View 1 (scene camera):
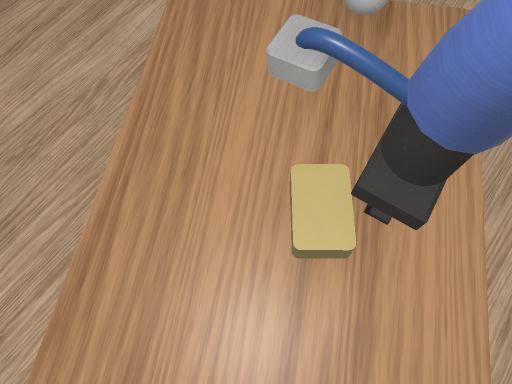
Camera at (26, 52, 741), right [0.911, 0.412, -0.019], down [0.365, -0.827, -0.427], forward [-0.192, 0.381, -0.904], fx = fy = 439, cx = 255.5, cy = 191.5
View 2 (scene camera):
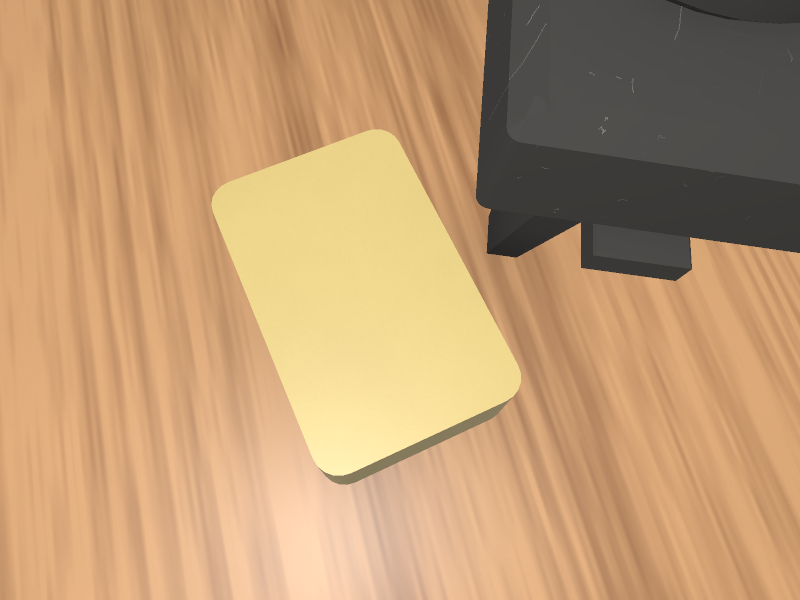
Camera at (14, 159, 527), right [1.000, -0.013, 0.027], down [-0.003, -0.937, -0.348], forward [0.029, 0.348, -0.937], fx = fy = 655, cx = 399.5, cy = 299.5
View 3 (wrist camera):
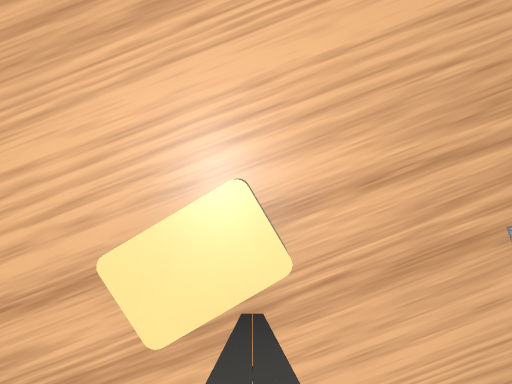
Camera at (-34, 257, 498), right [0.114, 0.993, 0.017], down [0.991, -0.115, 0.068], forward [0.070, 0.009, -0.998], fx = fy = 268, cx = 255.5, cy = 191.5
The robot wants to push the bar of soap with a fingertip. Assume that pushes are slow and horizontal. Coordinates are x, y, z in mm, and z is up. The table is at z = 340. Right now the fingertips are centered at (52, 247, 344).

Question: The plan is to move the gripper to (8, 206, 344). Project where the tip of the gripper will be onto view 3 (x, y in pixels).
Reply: (172, 255)

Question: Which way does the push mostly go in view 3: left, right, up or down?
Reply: left

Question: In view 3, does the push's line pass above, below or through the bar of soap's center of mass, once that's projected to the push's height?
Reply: Below it

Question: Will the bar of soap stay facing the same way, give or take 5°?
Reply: No

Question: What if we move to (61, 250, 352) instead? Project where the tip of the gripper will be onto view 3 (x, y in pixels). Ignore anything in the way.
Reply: (257, 341)
